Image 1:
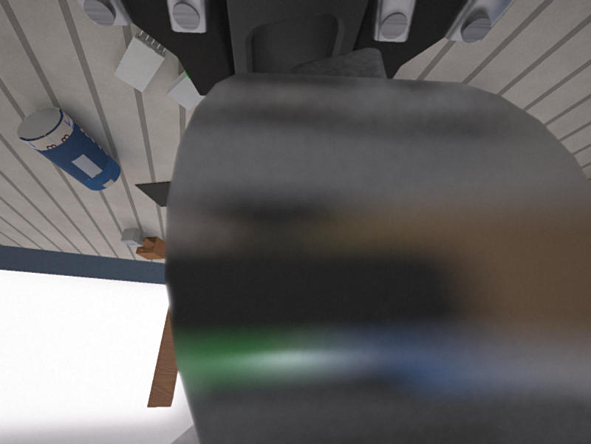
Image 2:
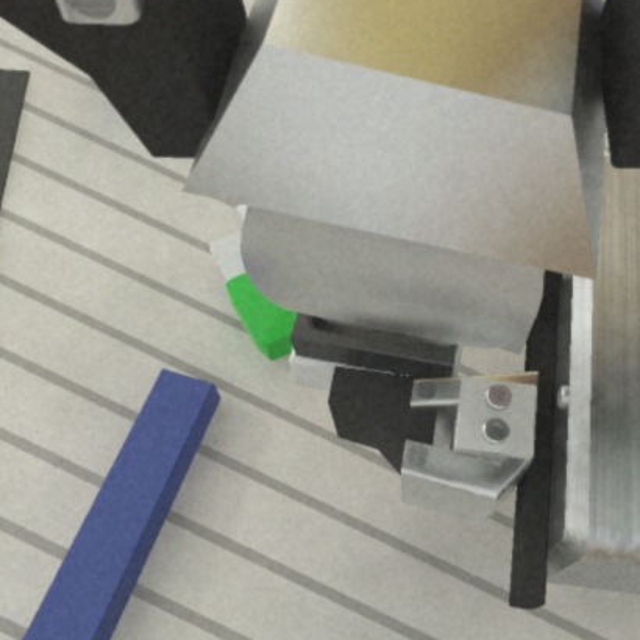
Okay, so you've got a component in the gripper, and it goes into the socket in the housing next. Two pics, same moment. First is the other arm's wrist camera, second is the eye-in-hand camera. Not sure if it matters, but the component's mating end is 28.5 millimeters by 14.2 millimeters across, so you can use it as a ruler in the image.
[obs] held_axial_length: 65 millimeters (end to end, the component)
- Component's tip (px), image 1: (320, 116)
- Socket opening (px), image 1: (289, 86)
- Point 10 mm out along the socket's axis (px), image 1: (288, 123)
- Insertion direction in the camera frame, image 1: [0.02, -0.94, 0.35]
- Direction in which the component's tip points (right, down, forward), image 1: [-0.02, -0.90, 0.43]
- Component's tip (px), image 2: (393, 305)
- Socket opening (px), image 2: (381, 307)
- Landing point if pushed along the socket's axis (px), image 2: (394, 333)
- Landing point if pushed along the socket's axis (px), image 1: (319, 72)
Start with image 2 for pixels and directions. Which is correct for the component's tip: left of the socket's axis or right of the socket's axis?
Right
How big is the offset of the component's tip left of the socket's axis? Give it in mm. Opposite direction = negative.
-3
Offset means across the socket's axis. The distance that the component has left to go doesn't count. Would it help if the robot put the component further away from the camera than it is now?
Yes
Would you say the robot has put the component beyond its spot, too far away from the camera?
No
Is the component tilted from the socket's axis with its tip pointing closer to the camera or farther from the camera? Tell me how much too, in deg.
3° farther
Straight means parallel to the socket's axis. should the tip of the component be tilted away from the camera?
no
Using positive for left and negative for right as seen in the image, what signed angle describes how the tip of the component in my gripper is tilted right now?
5°
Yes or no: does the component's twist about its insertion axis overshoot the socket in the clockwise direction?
No
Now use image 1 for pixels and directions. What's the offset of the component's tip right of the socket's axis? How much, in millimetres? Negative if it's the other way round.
7
